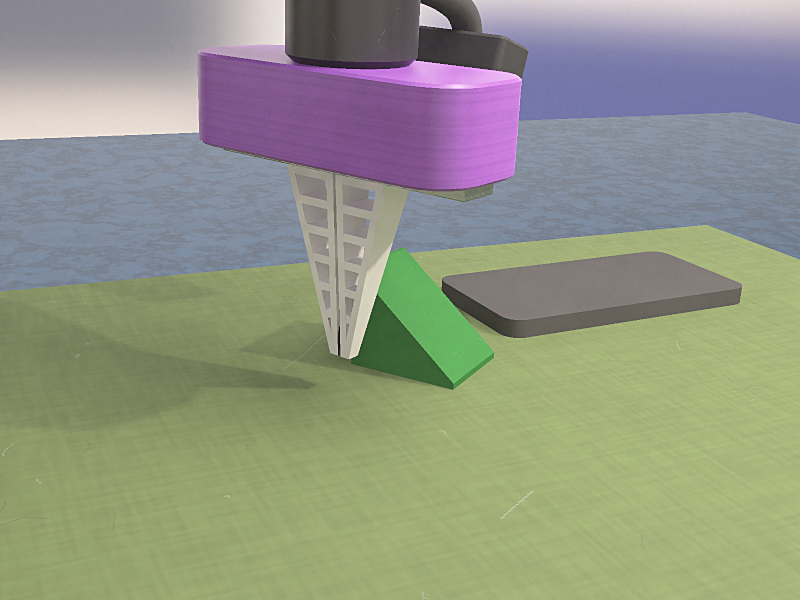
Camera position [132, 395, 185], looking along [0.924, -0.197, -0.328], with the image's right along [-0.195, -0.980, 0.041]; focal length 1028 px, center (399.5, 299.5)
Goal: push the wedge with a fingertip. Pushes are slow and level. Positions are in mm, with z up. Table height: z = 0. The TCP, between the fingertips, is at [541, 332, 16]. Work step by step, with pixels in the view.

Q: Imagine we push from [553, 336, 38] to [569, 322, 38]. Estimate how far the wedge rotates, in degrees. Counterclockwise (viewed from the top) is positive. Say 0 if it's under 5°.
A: Center of mass: [410, 326]
Path: [331, 297] to [357, 284]
Looking along the push, its line passes 18 mm left of the center of mass.
Pushing on the left turns it clockwise.
Answer: -7
